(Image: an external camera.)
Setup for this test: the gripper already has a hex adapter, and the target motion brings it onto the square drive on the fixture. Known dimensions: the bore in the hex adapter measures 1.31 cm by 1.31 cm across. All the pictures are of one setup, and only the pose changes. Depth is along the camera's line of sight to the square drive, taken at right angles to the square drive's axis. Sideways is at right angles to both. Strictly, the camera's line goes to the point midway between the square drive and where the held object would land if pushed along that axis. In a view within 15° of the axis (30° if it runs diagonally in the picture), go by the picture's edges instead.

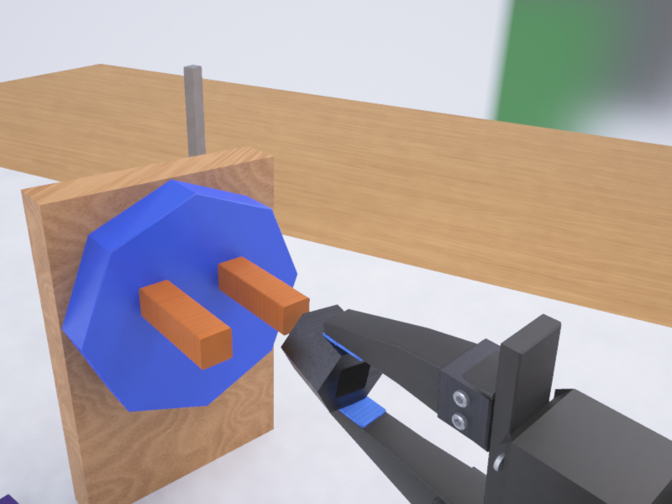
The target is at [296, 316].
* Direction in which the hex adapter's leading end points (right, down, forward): [-0.55, -0.50, 0.67]

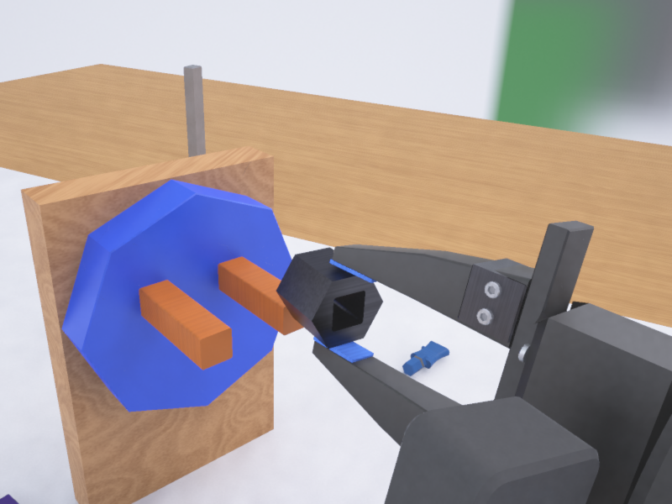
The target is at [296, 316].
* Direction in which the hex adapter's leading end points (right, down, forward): [-0.55, -0.36, 0.76]

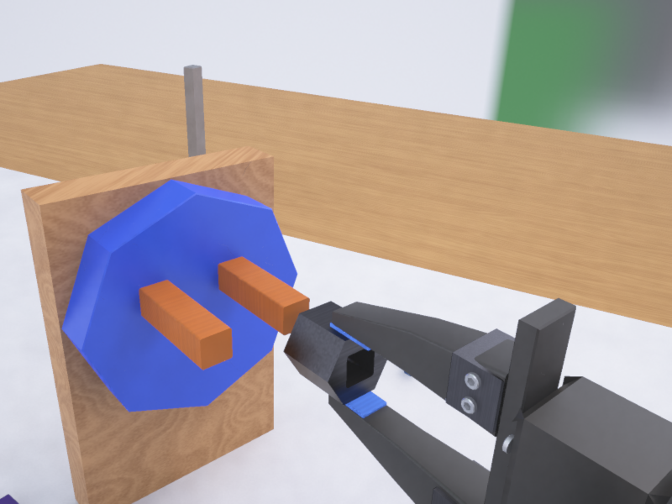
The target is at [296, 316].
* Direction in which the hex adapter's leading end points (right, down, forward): [-0.65, -0.31, 0.69]

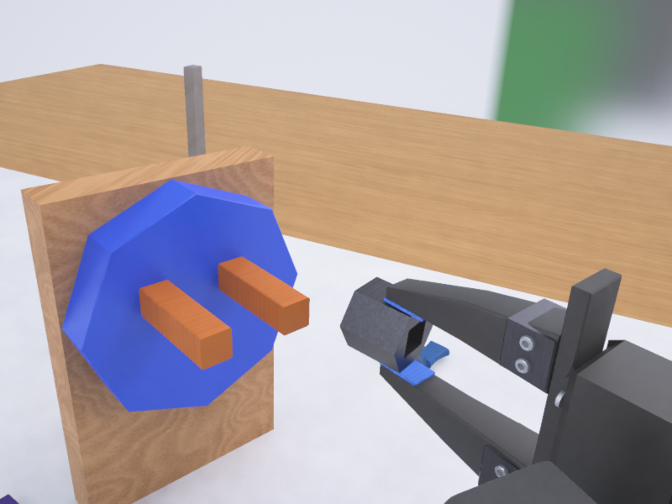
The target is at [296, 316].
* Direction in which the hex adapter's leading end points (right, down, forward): [-0.79, -0.36, 0.50]

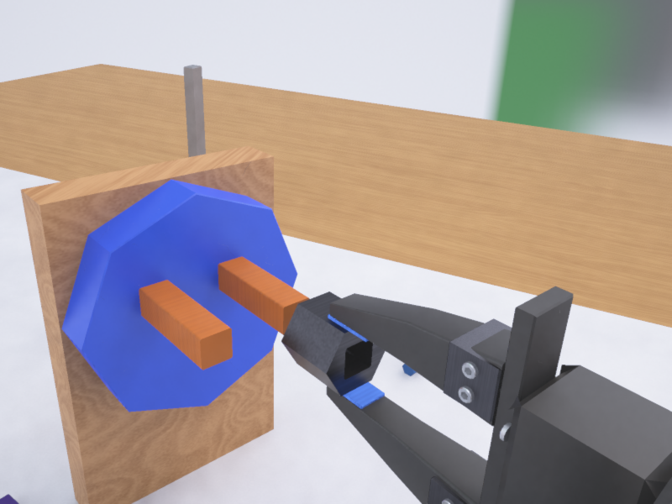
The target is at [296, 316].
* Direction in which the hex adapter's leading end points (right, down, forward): [-0.66, -0.35, 0.66]

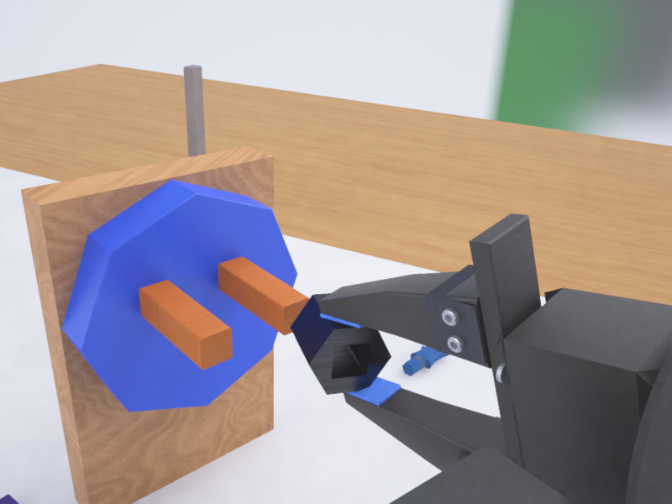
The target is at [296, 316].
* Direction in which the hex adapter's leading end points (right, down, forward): [-0.31, -0.41, 0.86]

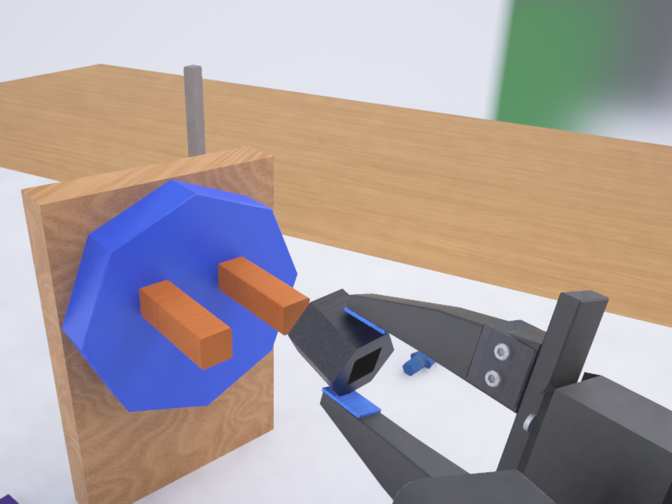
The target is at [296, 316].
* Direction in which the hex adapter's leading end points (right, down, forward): [-0.63, -0.58, 0.51]

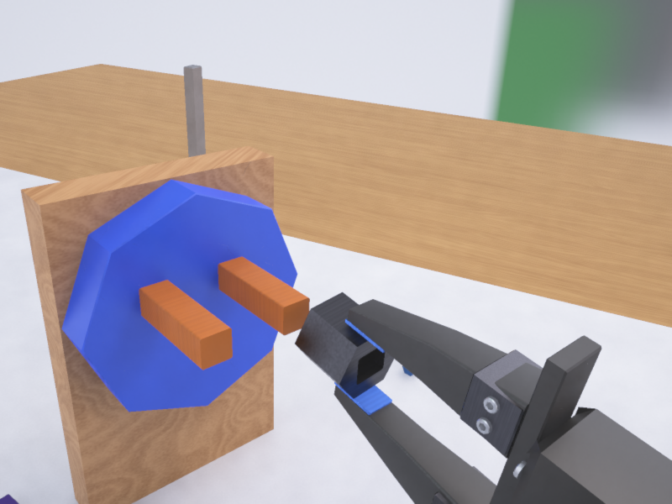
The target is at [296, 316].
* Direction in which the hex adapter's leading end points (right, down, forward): [-0.65, -0.47, 0.60]
